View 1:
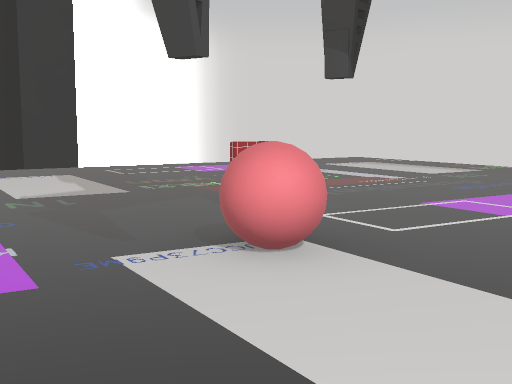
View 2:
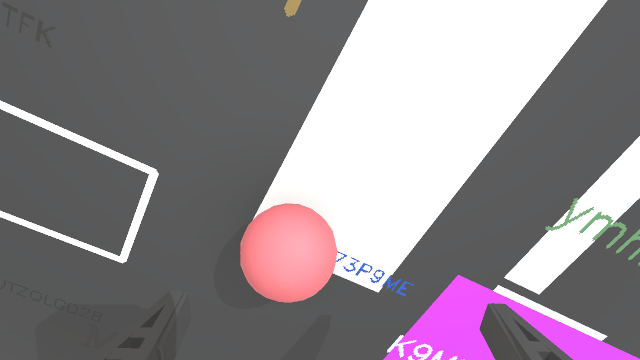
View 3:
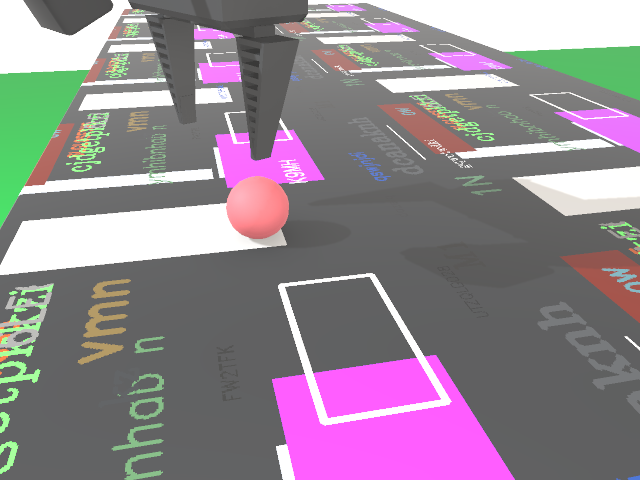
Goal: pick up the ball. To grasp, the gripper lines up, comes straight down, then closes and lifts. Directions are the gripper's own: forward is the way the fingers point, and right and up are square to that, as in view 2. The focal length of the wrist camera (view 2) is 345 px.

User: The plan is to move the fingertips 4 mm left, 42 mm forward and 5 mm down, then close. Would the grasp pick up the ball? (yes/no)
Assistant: yes

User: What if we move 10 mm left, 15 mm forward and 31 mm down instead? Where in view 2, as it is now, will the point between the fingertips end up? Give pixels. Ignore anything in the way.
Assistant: (303, 340)

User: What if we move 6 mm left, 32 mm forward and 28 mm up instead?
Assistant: (322, 179)

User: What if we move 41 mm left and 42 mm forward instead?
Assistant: (231, 228)

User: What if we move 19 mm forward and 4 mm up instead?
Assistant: (336, 258)

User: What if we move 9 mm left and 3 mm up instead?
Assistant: (308, 301)

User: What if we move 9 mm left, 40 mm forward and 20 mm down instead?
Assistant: (309, 273)
